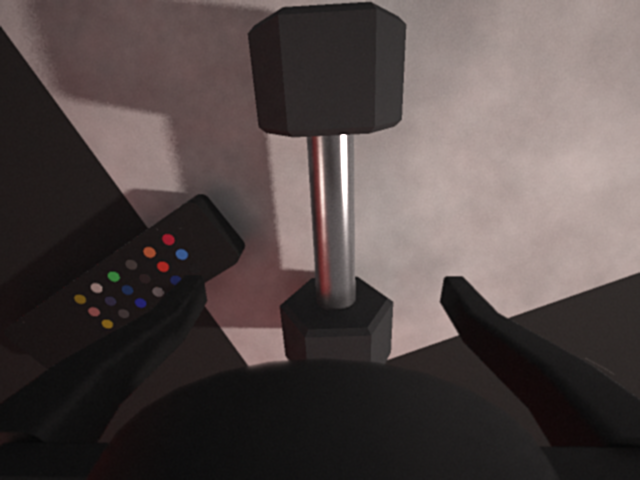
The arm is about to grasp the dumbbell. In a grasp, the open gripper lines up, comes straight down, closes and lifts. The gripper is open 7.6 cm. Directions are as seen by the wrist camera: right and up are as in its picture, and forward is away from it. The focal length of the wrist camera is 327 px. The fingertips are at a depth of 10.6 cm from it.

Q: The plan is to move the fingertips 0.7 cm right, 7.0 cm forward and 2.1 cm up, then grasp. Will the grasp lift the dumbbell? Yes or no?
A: No
